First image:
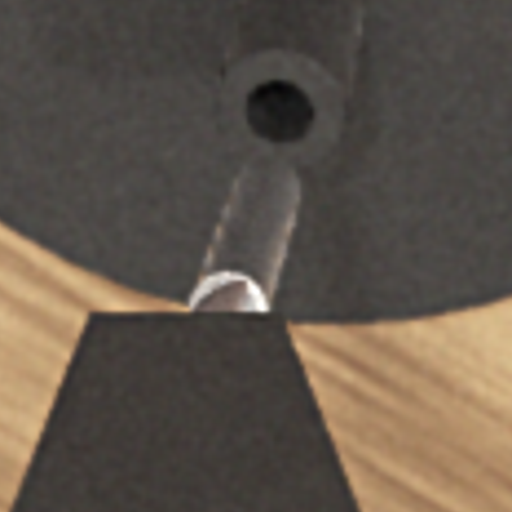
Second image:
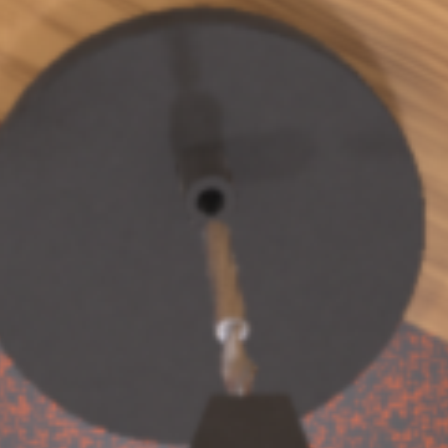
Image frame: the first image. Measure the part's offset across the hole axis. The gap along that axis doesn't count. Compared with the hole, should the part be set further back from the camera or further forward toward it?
Further back
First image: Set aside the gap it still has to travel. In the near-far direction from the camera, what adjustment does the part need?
Move it farther from the camera.
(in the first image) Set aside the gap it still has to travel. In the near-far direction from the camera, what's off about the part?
It's too near the camera.
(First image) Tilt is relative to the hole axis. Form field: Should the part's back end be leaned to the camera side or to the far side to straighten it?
The back end should be leaned 12° to the far side.
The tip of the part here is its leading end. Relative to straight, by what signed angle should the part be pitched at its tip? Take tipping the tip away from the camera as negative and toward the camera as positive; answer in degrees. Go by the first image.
+12°
